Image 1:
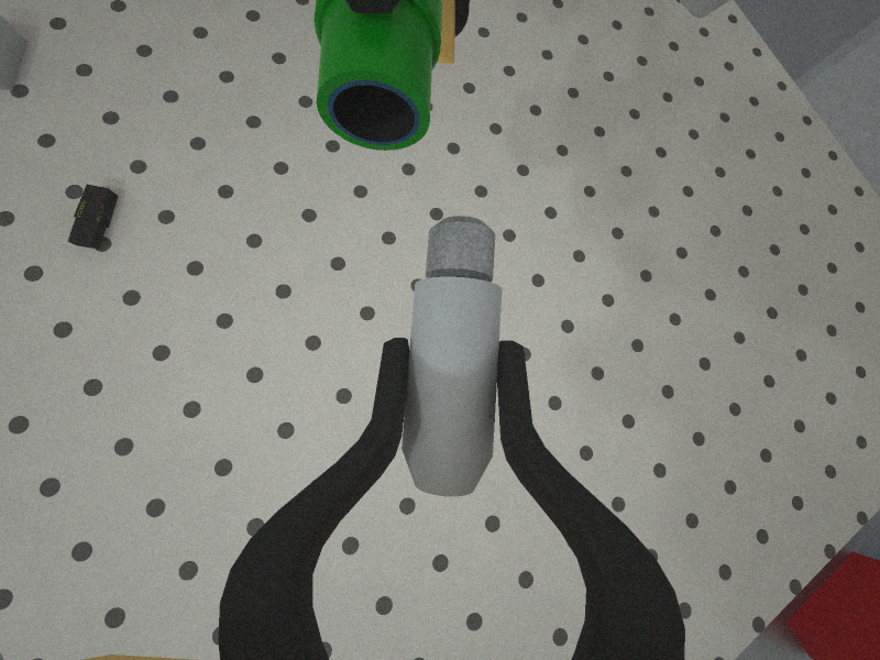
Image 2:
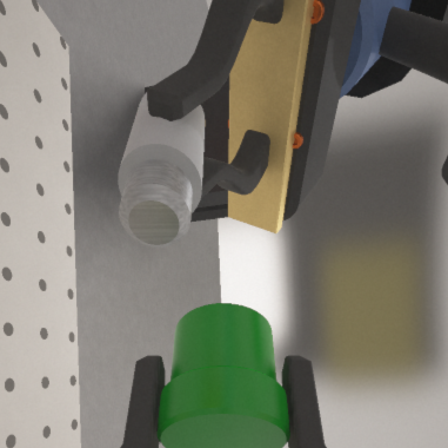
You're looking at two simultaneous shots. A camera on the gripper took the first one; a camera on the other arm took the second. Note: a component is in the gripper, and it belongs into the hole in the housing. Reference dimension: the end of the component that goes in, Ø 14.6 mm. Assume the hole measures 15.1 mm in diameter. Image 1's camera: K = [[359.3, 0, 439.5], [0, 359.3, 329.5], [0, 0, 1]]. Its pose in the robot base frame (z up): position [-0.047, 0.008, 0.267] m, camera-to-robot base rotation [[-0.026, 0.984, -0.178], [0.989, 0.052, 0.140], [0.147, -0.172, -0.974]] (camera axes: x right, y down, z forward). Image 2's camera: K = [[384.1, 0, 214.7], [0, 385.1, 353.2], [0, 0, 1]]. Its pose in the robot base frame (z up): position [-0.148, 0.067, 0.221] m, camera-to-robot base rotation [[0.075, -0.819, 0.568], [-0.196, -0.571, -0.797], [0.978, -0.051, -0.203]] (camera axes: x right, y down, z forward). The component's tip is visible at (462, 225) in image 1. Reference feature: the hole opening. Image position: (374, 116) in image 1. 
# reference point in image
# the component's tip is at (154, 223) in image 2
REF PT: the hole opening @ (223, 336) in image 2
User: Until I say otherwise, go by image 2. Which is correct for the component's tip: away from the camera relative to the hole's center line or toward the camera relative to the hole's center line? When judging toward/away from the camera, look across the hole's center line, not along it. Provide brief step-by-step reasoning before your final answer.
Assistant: Image 2: leading end at (154, 223), hole at (223, 336)
Image 1: leading end at (462, 225), hole at (374, 116)
Let g be the gap along the axis, d the offset away from image 2's camera, and s the offset to the right in image 2
s ≈ -16.0 mm
In image 2 it looks 22.6 mm out along the axis: 0.79 g - 0.61 d - 0.08 s = 22.6
In image 1 it looks 20.3 mm across the axis (right is positive): -0.93 d - 0.37 s = 20.3
Solving: g = 15.0 mm, d = -15.5 mm
So: Toward
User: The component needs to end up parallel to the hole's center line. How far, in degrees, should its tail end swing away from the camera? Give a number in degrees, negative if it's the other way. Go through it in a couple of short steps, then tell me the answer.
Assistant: Leading end at (154, 223)
30 mm back along its center line: (166, 153)
If it were straight, that would be at (166, 148)
The difference has a component of 4.7 px away from the camera
At about 4.04 px/mm, that's 4.7 / 4.04 = 1.2 mm
Its tail end leans asin(1.2 / 30) = 2° that way, so its leading end points toward the camera
So: -2
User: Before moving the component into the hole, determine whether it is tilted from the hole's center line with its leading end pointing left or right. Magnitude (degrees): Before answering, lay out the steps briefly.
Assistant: Leading end at (154, 223)
30 mm back along its center line: (166, 153)
If it were straight, that would be at (166, 148)
The difference has a component of 0.6 px left
At about 4.07 px/mm, that's 0.6 / 4.07 = 0.1 mm
Its tail end leans asin(0.1 / 30) = 0° that way
So: 0°
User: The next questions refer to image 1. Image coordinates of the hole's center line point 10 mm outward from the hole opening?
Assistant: (371, 166)
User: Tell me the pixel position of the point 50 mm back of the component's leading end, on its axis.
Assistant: (446, 459)
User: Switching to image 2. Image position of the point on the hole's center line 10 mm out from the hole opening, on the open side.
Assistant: (223, 301)
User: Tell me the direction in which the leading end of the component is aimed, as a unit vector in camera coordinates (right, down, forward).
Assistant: [0.00, 0.79, -0.61]
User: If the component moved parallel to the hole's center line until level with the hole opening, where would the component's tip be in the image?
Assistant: (145, 276)
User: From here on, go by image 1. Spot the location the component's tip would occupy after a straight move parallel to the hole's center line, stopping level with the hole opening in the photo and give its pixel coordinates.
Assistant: (464, 161)
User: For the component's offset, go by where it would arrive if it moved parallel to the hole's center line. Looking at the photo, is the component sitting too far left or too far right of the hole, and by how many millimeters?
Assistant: Too far right, 18.7 mm
